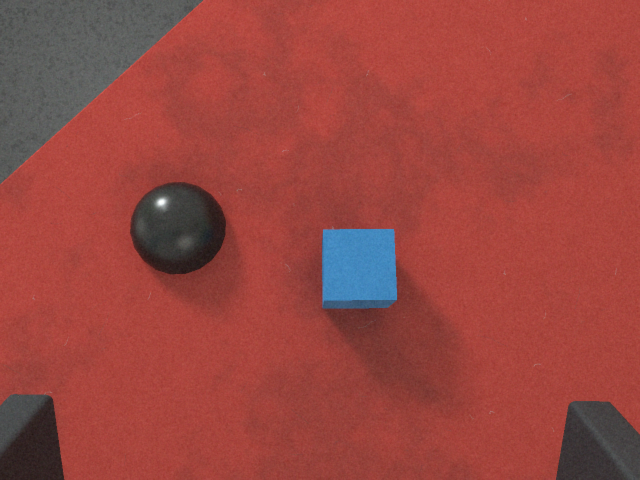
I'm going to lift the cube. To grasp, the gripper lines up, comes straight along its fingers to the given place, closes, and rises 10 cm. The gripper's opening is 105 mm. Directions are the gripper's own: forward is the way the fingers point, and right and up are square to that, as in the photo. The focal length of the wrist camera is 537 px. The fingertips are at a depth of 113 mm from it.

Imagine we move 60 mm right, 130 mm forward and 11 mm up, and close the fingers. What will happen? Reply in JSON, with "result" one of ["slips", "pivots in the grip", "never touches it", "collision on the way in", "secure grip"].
{"result": "collision on the way in"}

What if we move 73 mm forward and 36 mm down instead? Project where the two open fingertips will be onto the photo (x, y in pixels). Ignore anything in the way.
(166, 398) and (457, 401)

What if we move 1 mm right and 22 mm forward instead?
(105, 387) and (527, 392)
